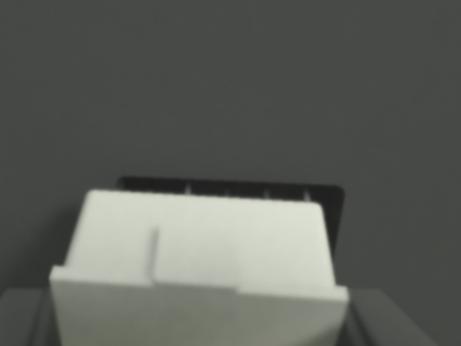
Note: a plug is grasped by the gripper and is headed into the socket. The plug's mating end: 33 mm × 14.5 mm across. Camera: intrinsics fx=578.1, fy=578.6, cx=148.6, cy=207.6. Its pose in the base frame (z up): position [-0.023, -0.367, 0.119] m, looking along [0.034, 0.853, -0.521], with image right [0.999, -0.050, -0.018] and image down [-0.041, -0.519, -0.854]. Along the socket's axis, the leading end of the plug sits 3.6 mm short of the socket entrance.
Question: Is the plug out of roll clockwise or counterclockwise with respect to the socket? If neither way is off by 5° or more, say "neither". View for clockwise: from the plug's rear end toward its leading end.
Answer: neither

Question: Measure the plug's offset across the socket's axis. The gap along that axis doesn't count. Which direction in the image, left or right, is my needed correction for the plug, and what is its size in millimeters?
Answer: Right, 3.8 mm

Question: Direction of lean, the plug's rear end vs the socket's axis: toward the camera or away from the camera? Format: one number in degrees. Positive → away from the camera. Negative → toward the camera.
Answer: 9

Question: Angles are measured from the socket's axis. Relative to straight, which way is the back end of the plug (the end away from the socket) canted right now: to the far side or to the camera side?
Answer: Far side

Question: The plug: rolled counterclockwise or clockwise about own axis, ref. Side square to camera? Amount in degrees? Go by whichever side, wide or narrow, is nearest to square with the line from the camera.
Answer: counterclockwise, 1°

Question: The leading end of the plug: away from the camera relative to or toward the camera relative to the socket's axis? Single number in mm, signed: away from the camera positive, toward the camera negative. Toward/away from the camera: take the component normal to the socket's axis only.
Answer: -0.3

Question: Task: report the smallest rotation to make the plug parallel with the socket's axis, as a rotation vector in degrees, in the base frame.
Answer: [-8, 1, 0]

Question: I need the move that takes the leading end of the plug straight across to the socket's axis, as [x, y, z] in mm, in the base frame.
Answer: [3.7, -0.7, -0.3]

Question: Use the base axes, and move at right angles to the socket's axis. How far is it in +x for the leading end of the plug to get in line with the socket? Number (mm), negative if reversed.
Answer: 3.7
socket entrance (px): [225, 223]
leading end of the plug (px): [199, 233]
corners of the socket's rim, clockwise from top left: [114, 175], [347, 185], [331, 269], [119, 257]
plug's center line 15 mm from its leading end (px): [194, 313]
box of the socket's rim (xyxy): [114, 175, 347, 269]
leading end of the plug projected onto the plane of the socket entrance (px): [200, 220]
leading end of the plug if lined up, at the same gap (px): [225, 236]
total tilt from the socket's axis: 9°
